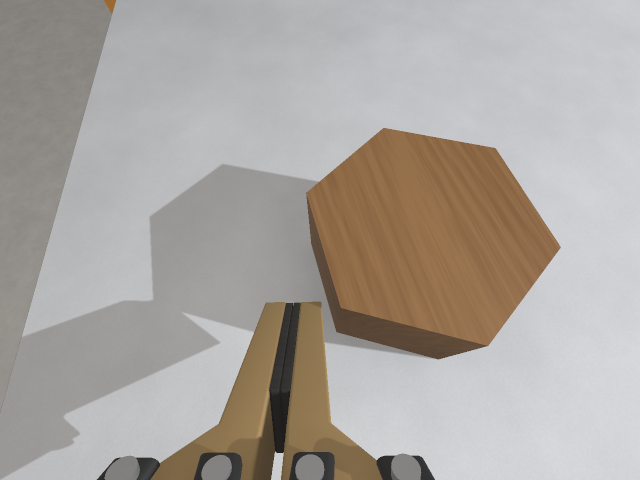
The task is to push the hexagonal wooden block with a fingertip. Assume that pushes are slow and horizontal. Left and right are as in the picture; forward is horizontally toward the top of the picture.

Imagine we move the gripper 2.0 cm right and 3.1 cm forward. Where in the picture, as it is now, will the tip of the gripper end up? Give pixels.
(350, 243)

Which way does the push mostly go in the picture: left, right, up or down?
up

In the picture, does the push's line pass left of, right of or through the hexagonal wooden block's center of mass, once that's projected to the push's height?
Left of it

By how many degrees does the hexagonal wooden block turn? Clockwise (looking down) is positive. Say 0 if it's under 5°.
13
